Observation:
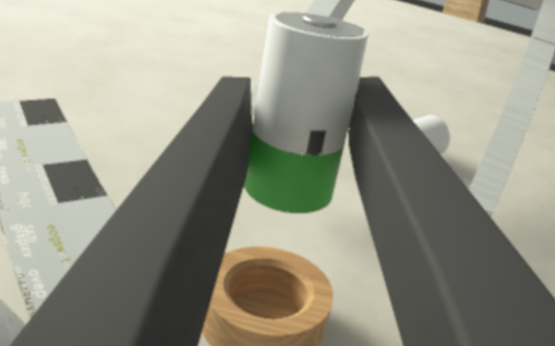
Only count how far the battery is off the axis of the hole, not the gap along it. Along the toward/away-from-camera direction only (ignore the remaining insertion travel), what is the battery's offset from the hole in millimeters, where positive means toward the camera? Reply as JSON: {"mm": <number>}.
{"mm": 1.6}
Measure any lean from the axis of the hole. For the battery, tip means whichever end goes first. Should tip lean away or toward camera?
away
